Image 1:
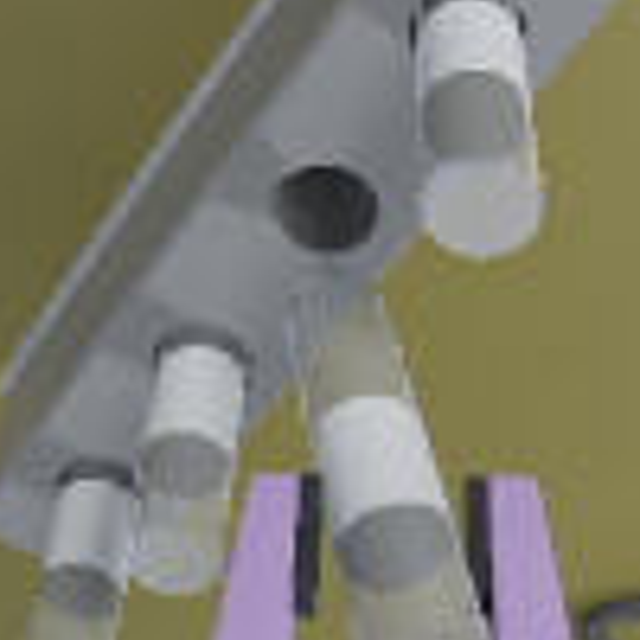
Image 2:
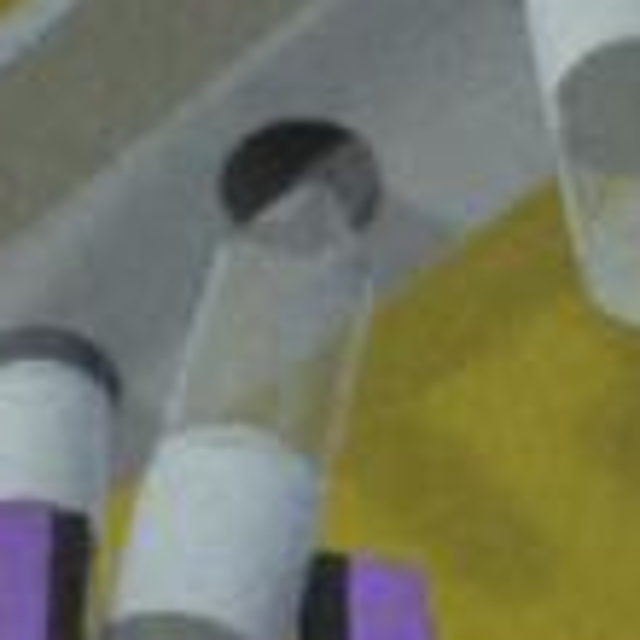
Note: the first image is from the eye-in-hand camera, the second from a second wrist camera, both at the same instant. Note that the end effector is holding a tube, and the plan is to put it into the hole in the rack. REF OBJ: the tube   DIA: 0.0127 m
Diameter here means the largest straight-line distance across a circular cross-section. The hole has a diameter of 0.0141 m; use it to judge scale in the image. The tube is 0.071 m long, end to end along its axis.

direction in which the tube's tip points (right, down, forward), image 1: [-0.17, -0.49, 0.85]
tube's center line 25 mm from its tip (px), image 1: [352, 384]
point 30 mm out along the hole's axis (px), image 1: [312, 354]
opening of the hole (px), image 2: [302, 189]
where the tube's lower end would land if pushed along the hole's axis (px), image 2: [313, 146]
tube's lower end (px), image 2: [316, 196]
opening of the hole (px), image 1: [324, 211]
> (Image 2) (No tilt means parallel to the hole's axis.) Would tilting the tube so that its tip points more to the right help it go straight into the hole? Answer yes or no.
no
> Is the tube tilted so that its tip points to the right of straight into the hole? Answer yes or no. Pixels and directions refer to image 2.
yes
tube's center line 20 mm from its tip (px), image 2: [273, 352]
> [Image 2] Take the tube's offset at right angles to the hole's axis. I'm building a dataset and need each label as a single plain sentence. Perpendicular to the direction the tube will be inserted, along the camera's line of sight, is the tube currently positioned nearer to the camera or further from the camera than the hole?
It is positioned nearer to the camera.
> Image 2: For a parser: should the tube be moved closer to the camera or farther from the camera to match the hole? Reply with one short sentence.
It should be moved farther from the camera.
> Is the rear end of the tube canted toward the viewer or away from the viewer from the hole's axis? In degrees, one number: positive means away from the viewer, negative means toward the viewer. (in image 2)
0
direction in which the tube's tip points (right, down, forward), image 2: [0.21, -0.56, 0.81]
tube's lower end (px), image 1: [323, 270]
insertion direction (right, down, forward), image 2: [0.01, -0.55, 0.83]
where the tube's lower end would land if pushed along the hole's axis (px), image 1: [325, 238]
